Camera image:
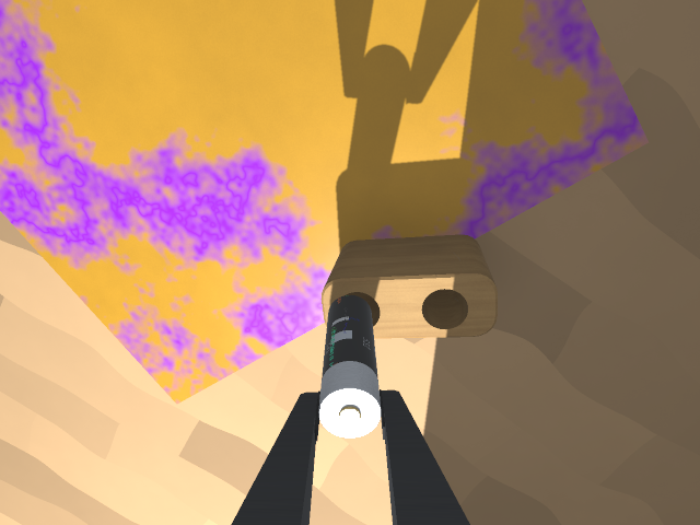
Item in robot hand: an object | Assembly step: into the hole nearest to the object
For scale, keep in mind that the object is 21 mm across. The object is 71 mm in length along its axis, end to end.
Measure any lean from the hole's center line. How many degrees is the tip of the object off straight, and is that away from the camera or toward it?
2°, away from the camera
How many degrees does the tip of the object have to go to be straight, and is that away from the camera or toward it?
2°, toward the camera
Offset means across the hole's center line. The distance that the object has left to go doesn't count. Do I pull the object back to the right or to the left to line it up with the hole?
right
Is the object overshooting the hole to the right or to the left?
left
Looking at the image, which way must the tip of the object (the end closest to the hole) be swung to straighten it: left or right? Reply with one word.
right
